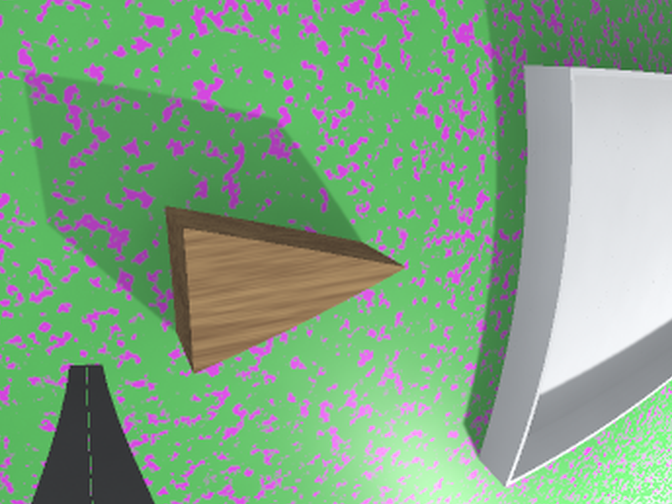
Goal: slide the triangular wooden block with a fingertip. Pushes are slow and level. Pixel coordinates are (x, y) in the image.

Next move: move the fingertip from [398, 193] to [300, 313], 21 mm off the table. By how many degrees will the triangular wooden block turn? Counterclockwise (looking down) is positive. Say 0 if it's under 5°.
-50
